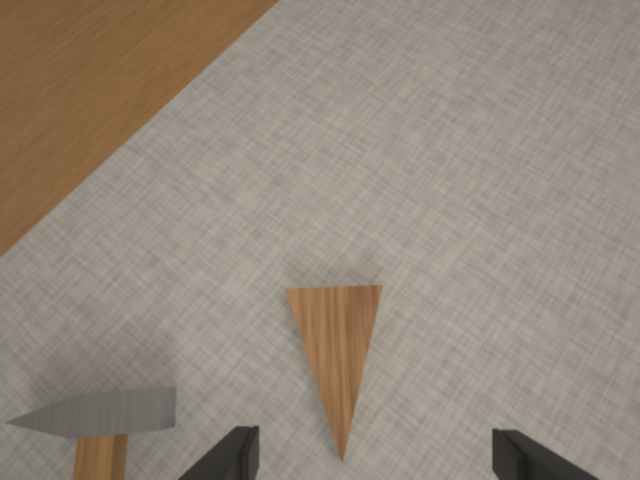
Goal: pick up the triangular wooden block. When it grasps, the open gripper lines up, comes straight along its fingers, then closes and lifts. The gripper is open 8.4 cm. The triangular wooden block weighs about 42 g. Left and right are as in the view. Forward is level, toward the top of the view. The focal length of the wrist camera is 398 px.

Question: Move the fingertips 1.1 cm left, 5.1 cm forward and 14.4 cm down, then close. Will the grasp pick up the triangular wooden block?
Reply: No.
